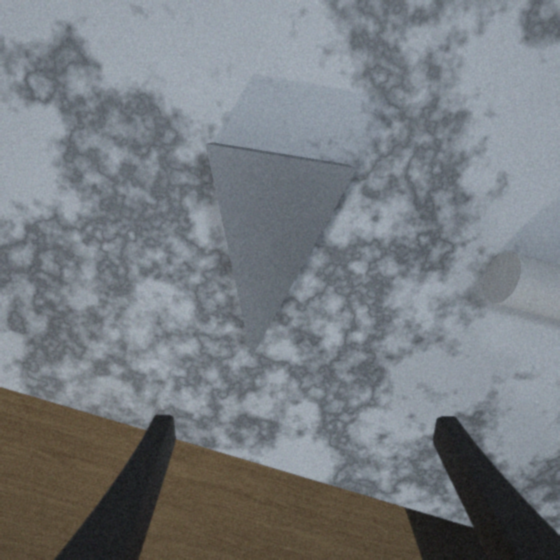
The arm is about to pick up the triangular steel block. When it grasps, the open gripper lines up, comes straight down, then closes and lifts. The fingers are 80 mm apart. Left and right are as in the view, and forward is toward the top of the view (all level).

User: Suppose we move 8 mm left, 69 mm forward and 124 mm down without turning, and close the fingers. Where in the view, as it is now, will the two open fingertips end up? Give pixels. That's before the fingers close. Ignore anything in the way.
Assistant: [202, 161] and [351, 163]

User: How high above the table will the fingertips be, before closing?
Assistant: 8 mm

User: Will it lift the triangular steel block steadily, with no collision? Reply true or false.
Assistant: false

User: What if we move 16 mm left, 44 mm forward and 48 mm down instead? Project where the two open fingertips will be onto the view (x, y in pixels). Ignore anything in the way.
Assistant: [152, 245] and [362, 247]

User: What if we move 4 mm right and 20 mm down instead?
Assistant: [199, 388] and [424, 389]

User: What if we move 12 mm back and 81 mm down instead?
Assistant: [214, 335] and [373, 337]

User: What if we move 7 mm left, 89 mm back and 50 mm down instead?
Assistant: [201, 503] and [361, 503]

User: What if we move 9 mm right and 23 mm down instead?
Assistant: [215, 382] and [436, 384]

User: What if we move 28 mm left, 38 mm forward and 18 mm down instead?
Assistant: [89, 290] and [342, 293]
